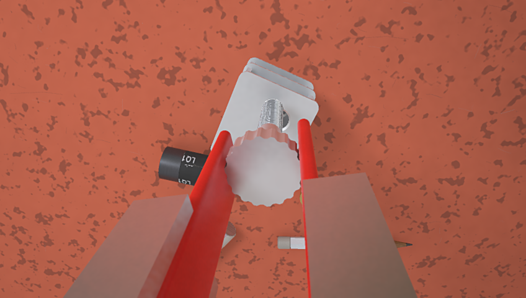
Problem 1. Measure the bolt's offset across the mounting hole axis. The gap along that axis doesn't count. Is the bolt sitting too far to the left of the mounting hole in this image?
Yes
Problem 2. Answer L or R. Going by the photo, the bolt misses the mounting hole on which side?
L
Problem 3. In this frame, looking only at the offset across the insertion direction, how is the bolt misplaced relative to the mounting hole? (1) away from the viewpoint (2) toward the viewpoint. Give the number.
2
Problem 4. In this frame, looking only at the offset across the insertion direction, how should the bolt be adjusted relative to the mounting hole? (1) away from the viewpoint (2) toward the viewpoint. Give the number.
1
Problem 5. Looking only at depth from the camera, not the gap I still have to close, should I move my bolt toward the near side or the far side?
Toward the far side.
